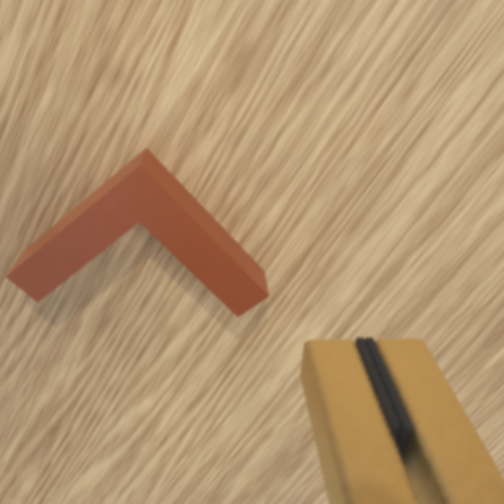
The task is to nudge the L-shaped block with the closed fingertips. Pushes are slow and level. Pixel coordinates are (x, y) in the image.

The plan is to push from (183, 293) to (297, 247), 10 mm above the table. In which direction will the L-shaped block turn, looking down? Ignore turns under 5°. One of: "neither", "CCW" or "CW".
CCW
